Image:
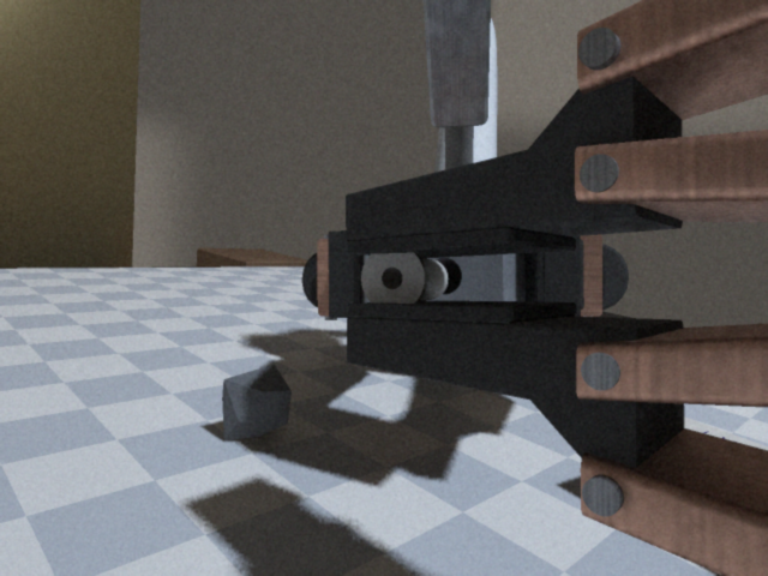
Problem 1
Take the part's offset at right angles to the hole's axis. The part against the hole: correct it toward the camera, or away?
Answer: away
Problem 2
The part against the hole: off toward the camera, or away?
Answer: toward the camera
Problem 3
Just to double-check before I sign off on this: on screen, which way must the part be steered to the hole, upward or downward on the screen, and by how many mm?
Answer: Upward, 0.9 mm
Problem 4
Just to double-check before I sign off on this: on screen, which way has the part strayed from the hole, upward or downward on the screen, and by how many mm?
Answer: Downward, 0.9 mm
